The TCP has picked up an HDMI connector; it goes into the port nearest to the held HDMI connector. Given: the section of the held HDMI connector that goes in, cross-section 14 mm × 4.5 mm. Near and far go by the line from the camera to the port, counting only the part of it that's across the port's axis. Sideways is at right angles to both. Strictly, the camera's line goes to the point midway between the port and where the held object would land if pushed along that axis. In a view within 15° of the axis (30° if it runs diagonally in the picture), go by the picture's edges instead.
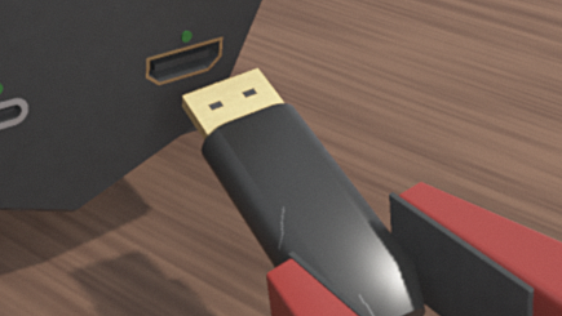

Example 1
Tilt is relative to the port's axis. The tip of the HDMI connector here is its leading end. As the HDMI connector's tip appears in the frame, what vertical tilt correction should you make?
Tip tilted down
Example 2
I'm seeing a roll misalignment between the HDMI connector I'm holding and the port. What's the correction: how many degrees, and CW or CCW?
10° CW
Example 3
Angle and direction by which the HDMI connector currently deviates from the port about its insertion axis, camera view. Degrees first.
10° counterclockwise
